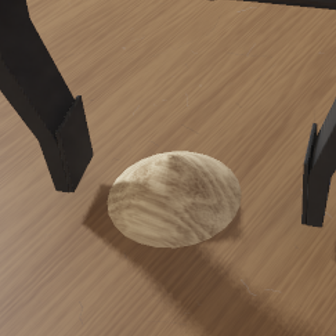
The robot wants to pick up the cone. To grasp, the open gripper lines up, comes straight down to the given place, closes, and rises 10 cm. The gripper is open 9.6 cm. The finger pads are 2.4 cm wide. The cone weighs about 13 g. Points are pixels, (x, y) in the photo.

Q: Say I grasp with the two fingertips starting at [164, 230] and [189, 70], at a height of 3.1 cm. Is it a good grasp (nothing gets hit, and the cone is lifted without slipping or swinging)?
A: No.
